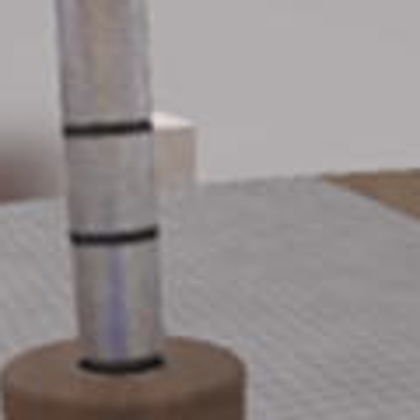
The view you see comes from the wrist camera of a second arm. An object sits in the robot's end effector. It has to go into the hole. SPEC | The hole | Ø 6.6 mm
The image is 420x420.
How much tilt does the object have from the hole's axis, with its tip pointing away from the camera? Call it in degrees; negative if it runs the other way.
0
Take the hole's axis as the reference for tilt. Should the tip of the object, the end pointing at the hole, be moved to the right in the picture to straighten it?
No
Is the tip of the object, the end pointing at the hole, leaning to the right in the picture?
Yes
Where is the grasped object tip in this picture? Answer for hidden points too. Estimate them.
(122, 360)
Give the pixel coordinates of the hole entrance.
(122, 363)
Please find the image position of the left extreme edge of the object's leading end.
(92, 362)
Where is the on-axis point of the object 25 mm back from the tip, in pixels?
(101, 14)
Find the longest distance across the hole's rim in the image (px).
89 px
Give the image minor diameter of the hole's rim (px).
25 px
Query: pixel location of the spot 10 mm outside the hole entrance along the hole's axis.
(118, 228)
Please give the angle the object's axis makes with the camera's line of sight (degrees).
74°
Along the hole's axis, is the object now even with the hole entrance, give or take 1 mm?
yes
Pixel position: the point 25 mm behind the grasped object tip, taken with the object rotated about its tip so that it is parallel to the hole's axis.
(114, 13)
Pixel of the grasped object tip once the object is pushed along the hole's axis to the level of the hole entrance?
(122, 363)
